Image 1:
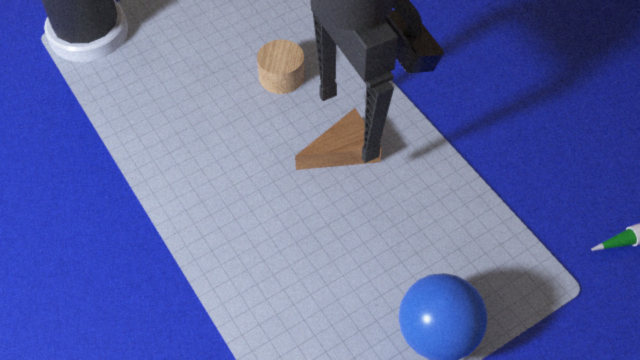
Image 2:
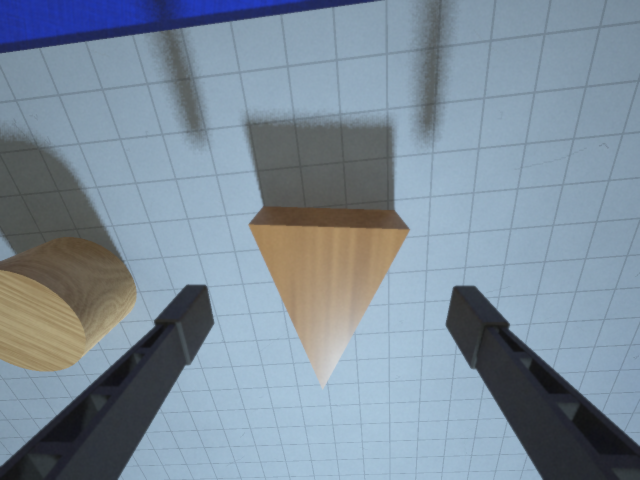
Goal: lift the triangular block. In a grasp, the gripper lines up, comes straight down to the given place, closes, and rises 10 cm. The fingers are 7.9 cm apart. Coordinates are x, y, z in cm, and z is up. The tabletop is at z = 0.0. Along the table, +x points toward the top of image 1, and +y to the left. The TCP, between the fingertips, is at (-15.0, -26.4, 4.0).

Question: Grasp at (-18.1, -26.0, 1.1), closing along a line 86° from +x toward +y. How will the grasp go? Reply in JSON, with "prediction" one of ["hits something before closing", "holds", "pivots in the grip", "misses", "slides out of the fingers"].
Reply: {"prediction": "hits something before closing"}
